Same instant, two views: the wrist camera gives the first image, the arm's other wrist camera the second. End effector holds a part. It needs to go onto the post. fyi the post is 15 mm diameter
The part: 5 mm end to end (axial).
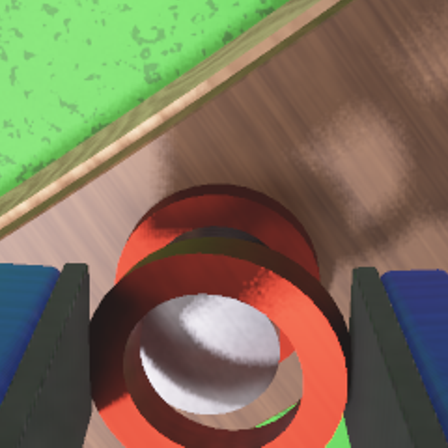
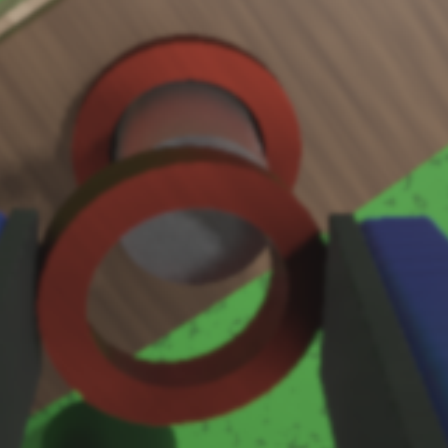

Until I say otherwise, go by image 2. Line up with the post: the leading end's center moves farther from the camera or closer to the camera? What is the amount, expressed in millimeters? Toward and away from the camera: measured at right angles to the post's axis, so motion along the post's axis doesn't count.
closer, 3.0 mm

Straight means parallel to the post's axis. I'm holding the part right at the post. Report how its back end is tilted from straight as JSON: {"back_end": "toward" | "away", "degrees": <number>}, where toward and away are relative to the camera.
{"back_end": "away", "degrees": 2}

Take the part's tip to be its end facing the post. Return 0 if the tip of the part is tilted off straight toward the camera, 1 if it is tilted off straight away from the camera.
0

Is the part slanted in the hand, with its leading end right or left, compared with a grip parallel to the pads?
left

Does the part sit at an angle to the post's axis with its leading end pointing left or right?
left

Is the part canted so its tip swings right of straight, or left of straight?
Left
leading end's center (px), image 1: (224, 355)
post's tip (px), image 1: (206, 353)
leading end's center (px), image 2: (175, 276)
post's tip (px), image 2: (196, 212)
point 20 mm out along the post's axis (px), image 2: (212, 308)
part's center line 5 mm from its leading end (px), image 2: (189, 301)
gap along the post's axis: 7.0 mm
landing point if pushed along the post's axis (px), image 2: (172, 245)
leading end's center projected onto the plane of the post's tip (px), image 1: (228, 325)
